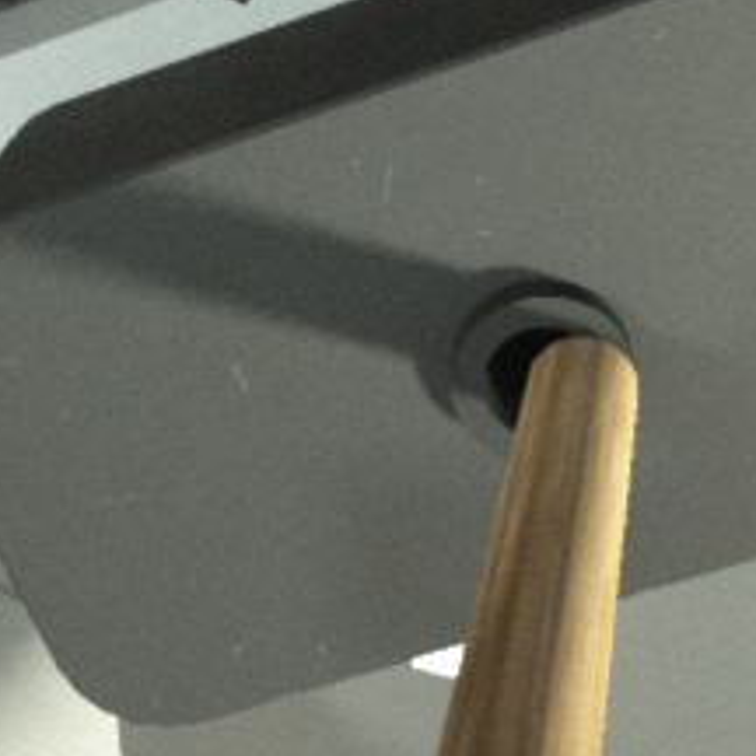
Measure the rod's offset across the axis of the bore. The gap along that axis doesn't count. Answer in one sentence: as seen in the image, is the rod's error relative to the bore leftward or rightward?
Its error is rightward.
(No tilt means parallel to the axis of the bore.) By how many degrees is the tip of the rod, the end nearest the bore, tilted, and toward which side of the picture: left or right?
9° to the right
